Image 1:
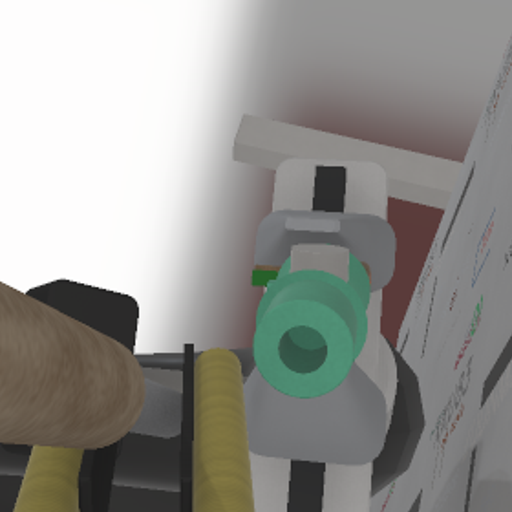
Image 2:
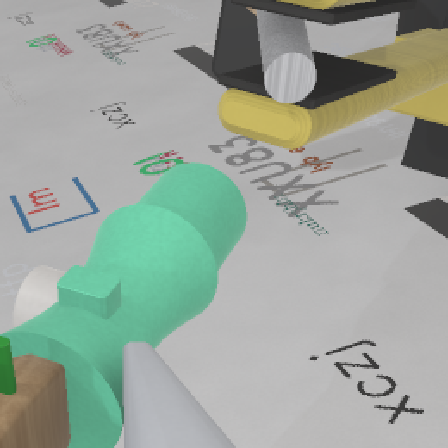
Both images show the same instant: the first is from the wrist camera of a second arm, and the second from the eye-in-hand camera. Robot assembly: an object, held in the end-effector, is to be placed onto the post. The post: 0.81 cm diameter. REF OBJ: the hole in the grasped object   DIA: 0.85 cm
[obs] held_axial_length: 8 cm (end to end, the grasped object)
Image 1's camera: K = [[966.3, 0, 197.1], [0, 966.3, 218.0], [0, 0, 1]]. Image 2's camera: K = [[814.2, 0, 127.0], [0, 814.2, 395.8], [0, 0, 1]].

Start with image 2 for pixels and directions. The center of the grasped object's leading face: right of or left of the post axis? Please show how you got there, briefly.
Leading end at (199, 209), post at (290, 78)
Gap along the axis ≈ 3.5 mm
Pushed straight on, it lands at (200, 198)
Its miss has a component of 97.1 px left
Scale that way ≈ 6.03 px/mm
Offset = 97.1 / 6.03 = 16.1 mm
Answer: left
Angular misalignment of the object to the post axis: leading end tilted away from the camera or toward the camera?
away
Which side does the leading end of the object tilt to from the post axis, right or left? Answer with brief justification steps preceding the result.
Leading end at (199, 209)
50 mm back along its center line: (61, 383)
If it were straight, that would be at (195, 408)
The difference has a component of 133.7 px left
At about 7.47 px/mm, that's 133.7 / 7.47 = 17.9 mm
Its back end leans asin(17.9 / 50) = 21° that way, so its leading end points right
Answer: right
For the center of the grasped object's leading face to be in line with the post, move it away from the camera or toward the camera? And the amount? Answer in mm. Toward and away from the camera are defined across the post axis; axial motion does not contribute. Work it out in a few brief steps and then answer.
Leading end at (199, 209), post at (290, 78)
Gap along the axis ≈ 3.5 mm
Pushed straight on, it lands at (200, 198)
Its miss has a component of 109.4 px away from the camera
Scale that way ≈ 5.57 px/mm
Offset = 109.4 / 5.57 = 19.6 mm
Answer: toward, 19.6 mm
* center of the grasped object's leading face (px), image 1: (302, 349)
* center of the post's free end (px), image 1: (167, 413)
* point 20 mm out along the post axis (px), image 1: (188, 419)
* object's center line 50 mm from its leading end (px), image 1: (321, 293)
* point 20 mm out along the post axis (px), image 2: (300, 136)
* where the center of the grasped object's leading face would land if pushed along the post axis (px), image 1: (301, 347)
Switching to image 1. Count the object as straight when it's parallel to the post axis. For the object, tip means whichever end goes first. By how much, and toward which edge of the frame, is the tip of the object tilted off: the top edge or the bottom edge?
21° toward the bottom edge
